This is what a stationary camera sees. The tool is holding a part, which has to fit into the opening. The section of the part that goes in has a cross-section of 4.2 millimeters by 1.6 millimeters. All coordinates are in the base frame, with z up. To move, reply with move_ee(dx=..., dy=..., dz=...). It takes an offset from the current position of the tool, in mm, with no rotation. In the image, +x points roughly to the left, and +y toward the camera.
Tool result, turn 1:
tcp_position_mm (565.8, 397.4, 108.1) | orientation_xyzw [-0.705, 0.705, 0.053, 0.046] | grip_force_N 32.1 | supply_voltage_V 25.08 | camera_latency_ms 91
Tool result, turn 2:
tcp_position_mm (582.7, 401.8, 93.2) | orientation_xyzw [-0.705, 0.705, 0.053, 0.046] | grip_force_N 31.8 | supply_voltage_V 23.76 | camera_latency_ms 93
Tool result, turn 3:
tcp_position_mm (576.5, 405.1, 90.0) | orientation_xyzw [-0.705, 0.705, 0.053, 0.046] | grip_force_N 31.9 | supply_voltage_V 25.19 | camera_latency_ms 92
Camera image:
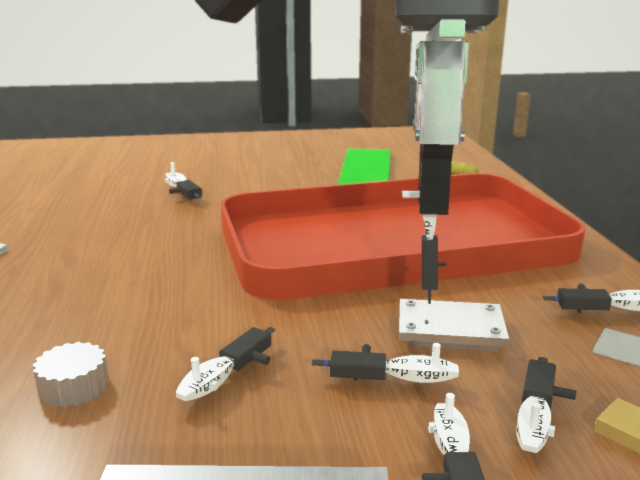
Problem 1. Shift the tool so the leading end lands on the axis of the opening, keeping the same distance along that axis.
move_ee(dx=0.9, dy=2.0, dz=0.0)
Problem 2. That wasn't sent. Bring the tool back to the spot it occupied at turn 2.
move_ee(dx=6.2, dy=-3.3, dz=3.2)
